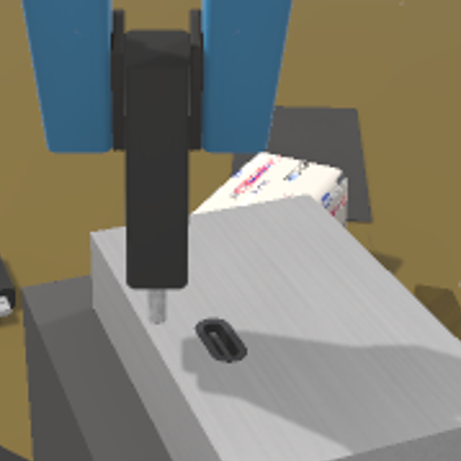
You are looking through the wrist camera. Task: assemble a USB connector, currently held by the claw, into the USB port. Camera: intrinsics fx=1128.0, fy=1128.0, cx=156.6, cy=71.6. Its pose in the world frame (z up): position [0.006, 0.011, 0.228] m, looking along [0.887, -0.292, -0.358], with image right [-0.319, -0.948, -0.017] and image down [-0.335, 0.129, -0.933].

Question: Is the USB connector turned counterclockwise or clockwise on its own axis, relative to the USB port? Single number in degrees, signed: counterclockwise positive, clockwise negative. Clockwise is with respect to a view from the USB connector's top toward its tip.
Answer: -19
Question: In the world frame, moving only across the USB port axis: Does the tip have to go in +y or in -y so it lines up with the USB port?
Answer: -y
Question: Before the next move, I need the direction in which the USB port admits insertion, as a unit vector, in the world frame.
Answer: [0.00, 0.00, -1.00]
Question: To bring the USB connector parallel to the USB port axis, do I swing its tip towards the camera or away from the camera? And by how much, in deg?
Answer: 1 degree towards
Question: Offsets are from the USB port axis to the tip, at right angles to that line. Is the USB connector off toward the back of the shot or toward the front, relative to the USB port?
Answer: Toward the front
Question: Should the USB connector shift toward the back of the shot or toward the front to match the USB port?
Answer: Toward the back
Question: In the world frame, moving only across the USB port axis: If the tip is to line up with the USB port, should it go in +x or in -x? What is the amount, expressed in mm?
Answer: 0.8 mm -x
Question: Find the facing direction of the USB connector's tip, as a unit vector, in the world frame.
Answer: [0.02, 0.01, -1.00]
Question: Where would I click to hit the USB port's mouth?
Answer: (220, 339)
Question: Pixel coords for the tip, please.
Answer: (157, 307)
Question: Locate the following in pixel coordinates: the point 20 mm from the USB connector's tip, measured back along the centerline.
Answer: (157, 177)
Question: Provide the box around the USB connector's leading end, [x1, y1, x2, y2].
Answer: [147, 291, 166, 325]
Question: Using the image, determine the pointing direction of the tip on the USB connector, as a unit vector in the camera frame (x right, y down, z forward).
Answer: [0.00, 0.93, 0.37]
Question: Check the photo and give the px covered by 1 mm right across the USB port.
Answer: 7.1
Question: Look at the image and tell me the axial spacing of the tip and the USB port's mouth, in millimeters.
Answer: 6.8
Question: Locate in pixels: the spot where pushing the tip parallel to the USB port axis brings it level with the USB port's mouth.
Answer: (157, 349)
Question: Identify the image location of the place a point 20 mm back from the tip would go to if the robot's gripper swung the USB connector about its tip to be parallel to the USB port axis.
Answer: (154, 177)
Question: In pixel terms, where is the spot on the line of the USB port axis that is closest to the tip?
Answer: (221, 298)
